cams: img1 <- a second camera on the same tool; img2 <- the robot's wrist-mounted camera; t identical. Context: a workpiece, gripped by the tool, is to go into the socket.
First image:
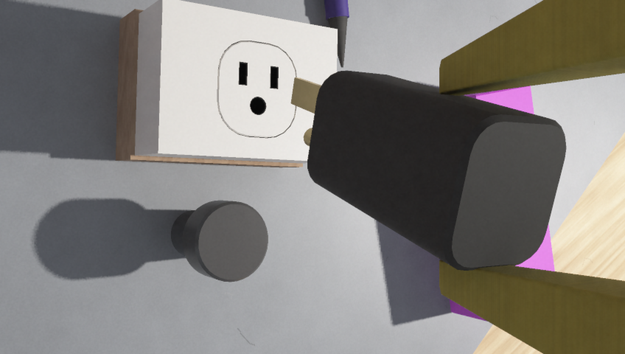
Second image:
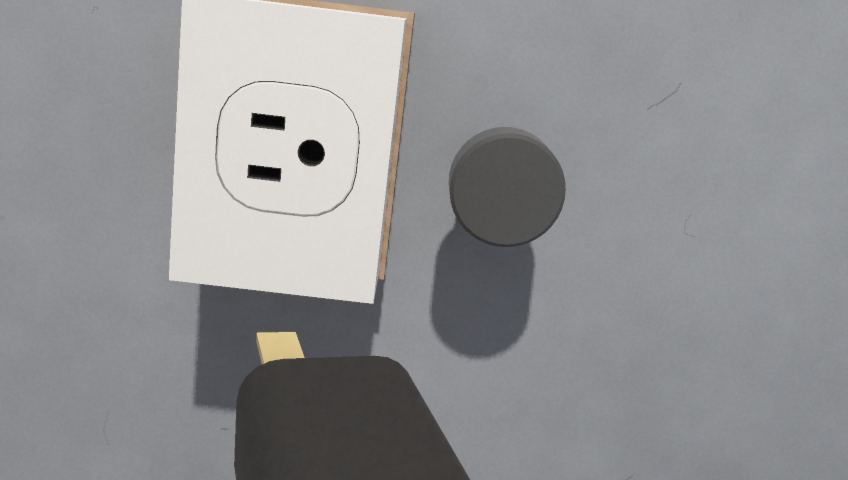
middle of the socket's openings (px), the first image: (258, 89)
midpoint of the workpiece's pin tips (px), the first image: (314, 113)
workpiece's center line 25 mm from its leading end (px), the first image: (371, 137)
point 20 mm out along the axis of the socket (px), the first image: (285, 83)
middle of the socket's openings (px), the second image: (287, 150)
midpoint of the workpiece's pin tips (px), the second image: (304, 369)
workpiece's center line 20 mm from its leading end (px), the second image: (325, 429)
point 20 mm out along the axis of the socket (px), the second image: (273, 164)
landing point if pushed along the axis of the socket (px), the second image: (346, 249)
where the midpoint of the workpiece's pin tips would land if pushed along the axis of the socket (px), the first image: (197, 131)

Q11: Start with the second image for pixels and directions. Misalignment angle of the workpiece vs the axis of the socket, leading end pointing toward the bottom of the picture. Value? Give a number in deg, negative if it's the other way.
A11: -4

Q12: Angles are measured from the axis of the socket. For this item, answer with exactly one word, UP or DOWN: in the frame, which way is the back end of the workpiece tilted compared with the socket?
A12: DOWN

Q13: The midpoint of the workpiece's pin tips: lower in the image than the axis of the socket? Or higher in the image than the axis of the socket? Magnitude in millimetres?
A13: 25 mm lower

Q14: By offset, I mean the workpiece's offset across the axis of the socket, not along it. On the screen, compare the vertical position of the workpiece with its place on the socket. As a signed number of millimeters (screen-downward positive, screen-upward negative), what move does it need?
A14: -25 mm

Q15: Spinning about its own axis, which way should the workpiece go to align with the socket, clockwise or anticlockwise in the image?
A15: It should go clockwise.
